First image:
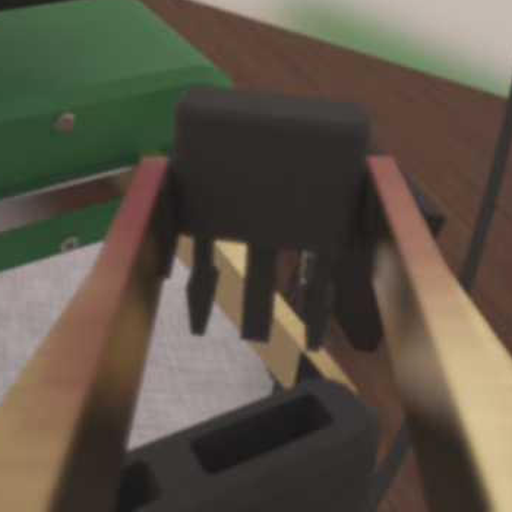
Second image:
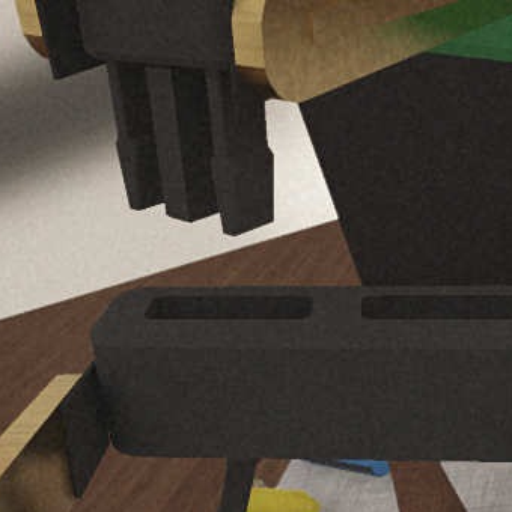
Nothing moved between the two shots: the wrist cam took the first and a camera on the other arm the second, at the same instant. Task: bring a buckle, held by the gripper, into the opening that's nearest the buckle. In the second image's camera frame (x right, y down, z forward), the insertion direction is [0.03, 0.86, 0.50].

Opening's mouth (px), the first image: (263, 431)
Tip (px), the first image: (257, 329)
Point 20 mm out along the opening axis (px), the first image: (269, 334)
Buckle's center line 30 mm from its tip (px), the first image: (269, 165)
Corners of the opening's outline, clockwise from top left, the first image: (186, 441), (311, 391), (338, 422), (208, 478)
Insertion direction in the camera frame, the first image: [-0.04, 0.90, 0.44]
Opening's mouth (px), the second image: (229, 307)
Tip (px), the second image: (198, 214)
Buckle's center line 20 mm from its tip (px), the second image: (178, 46)
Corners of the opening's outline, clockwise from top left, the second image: (155, 296), (314, 295), (310, 319), (141, 319)
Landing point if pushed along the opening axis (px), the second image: (211, 326)
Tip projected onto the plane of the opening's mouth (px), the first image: (253, 403)
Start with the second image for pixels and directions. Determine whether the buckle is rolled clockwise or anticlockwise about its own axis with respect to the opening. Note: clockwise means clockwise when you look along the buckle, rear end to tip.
Clockwise
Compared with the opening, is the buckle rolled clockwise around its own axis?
Yes
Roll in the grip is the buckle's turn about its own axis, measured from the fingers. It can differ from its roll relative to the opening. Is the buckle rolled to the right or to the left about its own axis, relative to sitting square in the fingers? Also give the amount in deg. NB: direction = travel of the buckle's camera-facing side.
Left, 7°
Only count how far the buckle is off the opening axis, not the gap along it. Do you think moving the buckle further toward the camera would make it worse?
Yes
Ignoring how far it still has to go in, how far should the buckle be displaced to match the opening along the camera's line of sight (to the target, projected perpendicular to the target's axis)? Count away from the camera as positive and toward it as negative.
+5.7 mm
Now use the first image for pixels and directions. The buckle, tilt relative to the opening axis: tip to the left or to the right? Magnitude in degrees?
Left, 1°
